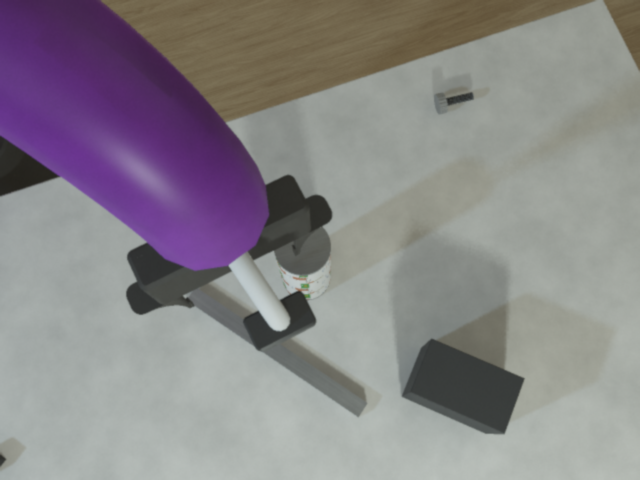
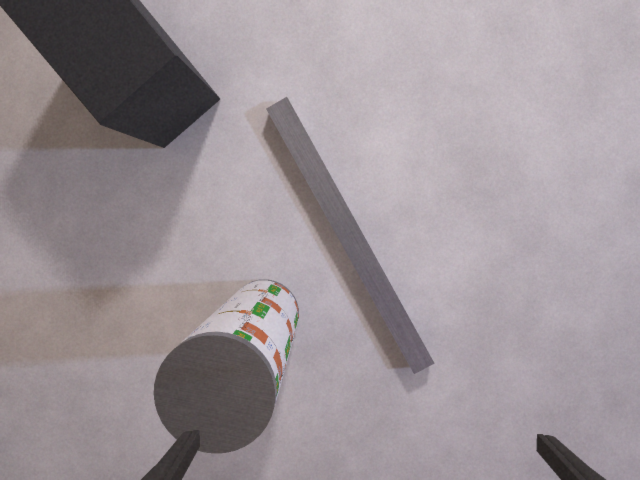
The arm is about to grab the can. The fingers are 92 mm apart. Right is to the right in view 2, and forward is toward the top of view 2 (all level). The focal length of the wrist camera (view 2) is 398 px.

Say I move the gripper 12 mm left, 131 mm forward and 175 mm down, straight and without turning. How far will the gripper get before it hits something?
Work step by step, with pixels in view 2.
Path of the gripper's tip: [366, 439] to [327, 109]
Height above the table: 194 mm to 19 mm
Nothing is in the way.
Answer: All the way

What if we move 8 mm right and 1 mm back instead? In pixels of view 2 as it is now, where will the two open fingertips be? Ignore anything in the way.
[228, 440] and [565, 444]
